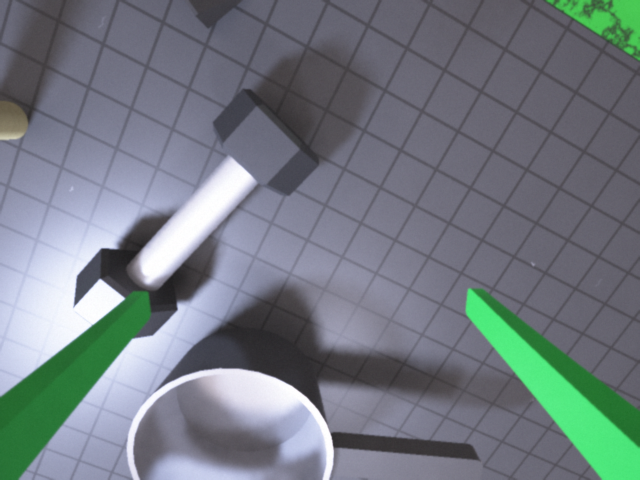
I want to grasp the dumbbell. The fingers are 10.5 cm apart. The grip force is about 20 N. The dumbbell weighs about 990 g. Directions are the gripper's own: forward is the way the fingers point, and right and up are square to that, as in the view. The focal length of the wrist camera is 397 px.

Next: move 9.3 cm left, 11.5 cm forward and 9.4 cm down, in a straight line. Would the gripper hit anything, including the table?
Yes

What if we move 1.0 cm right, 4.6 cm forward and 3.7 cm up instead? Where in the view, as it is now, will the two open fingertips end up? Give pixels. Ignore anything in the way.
[205, 174] and [456, 173]

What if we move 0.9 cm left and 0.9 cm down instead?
[126, 327] and [439, 323]
